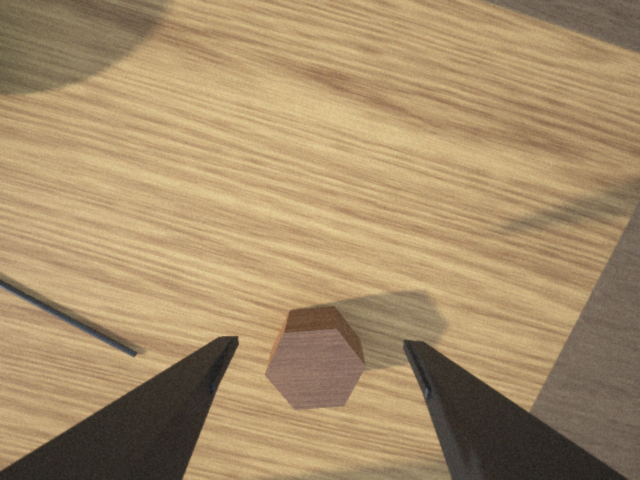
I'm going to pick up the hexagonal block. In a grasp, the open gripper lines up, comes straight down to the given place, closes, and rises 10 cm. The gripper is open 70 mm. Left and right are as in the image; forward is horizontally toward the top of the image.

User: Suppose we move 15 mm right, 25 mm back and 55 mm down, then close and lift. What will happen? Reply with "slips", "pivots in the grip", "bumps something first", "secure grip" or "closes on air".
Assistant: bumps something first

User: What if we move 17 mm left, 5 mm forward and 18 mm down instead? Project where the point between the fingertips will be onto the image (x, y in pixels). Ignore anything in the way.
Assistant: [285, 311]

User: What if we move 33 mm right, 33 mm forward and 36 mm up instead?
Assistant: [434, 307]

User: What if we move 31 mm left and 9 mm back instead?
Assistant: [248, 360]

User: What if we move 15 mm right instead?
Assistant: [356, 342]
